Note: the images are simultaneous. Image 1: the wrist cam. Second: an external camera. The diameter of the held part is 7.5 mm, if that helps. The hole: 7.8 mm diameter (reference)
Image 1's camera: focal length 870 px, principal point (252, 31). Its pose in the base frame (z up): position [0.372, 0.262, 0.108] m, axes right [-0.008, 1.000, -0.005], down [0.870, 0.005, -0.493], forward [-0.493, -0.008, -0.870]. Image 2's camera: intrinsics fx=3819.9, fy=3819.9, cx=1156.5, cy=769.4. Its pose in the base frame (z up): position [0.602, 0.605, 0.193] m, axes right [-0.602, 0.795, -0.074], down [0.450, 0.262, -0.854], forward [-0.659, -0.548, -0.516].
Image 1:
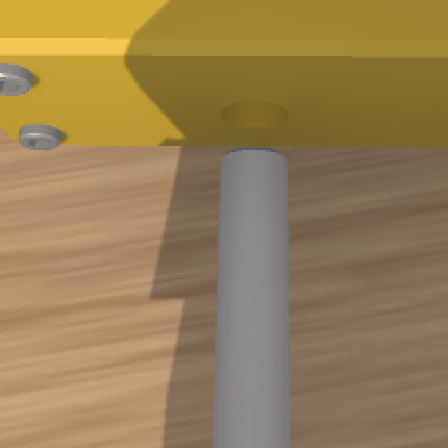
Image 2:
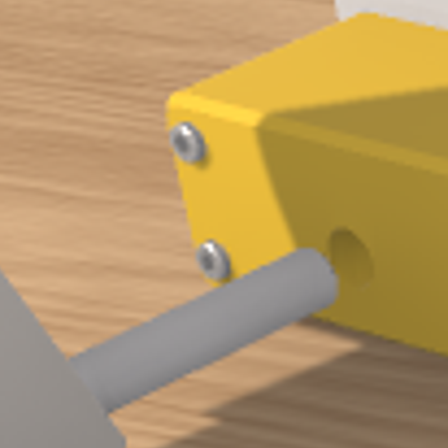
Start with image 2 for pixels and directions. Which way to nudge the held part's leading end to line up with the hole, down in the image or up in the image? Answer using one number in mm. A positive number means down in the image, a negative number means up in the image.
-0.1
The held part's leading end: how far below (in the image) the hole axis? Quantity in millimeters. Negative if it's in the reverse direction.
0.1
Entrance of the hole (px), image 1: (254, 115)
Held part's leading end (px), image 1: (254, 156)
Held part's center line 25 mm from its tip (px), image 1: (251, 395)
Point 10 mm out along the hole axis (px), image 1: (253, 198)
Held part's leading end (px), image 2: (320, 274)
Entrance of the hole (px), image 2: (351, 258)
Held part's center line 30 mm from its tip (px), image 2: (122, 369)
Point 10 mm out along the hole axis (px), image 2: (288, 288)
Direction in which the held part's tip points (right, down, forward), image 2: [0.61, -0.45, 0.66]
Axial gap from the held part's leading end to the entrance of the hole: 5.0 mm
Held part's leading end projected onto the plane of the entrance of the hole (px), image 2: (351, 259)
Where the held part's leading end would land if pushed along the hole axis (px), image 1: (254, 115)
